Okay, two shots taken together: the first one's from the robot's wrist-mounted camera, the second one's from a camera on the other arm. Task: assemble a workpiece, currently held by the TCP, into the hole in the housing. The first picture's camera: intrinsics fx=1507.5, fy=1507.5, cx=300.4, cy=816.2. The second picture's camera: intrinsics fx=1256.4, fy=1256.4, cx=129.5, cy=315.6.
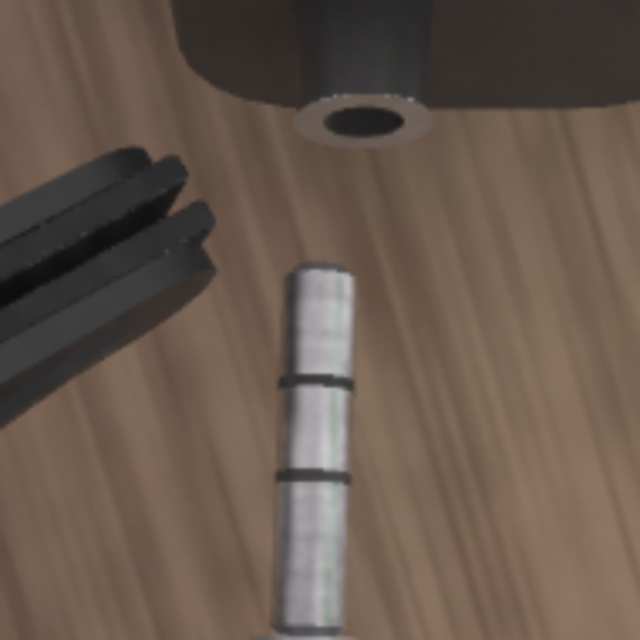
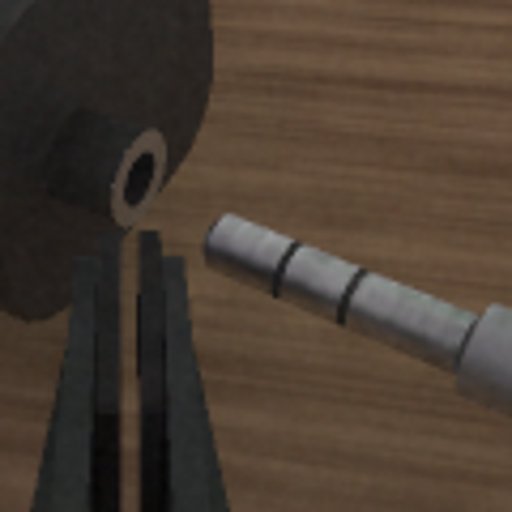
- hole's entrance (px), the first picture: (363, 121)
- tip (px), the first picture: (320, 269)
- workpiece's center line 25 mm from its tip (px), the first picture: (309, 577)
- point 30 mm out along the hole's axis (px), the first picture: (362, 499)
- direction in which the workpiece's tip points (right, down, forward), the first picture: [0.04, -1.00, -0.09]
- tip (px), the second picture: (212, 238)
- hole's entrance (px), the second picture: (139, 179)
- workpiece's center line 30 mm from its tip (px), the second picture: (475, 349)
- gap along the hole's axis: 11 mm
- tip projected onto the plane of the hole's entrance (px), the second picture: (124, 205)
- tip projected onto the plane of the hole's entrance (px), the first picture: (320, 126)
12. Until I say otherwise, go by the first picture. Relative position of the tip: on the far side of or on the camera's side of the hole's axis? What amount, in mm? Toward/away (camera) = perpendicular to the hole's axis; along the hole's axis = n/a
far side, 1 mm
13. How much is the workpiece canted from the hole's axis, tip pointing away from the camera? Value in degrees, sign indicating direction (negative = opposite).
-1
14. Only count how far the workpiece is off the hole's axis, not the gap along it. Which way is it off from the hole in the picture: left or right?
Left
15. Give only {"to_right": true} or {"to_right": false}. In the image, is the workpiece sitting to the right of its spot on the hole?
{"to_right": false}
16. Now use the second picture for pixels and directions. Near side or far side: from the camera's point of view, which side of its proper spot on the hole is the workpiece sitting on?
Near side
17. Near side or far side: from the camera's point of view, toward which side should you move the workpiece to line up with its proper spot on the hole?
Far side
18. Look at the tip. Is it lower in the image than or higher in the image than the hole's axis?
lower
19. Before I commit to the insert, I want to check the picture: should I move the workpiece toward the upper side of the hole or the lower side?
Move it toward the upper side in the picture.
